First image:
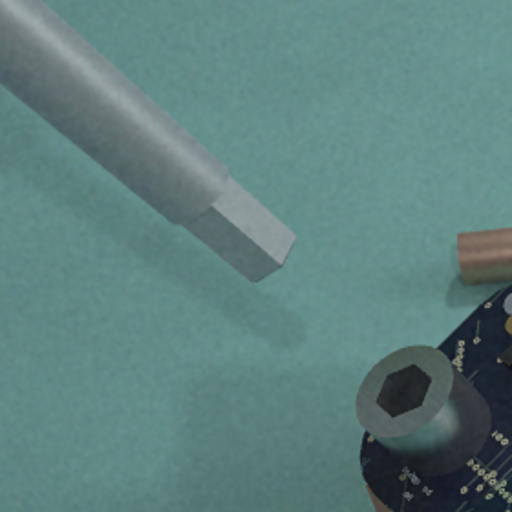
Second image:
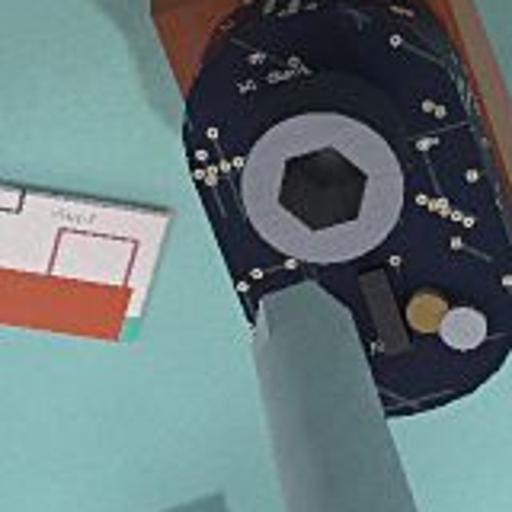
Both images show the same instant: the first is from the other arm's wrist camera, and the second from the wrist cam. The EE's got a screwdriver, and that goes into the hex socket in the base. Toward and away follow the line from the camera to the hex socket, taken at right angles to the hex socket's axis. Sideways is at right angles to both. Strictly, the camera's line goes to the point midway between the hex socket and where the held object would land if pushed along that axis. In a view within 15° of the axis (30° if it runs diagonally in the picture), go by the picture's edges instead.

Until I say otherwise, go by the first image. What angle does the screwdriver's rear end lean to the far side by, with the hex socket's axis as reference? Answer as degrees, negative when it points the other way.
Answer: 11

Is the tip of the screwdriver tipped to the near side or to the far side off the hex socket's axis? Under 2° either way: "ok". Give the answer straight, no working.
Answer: near side

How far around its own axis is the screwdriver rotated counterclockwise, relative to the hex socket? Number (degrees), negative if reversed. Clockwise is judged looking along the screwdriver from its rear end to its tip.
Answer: 0

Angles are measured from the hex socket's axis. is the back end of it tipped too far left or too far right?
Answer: left

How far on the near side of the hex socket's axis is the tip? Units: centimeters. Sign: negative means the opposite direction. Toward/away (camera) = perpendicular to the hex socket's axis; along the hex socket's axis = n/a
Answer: 0.00

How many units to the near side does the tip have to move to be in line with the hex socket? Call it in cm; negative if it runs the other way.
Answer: 0.00

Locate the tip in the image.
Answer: [271, 256]

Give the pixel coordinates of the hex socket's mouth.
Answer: [403, 390]

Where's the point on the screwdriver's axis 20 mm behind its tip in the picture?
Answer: [116, 124]

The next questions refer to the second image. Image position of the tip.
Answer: [300, 326]

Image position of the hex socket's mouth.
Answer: [322, 189]

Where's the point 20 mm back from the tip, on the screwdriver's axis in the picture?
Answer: [324, 416]

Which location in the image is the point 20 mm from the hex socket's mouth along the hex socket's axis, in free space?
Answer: [306, 283]

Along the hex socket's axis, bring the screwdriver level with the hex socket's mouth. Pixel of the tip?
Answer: [323, 189]

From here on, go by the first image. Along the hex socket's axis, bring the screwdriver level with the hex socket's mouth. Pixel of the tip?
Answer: [404, 390]
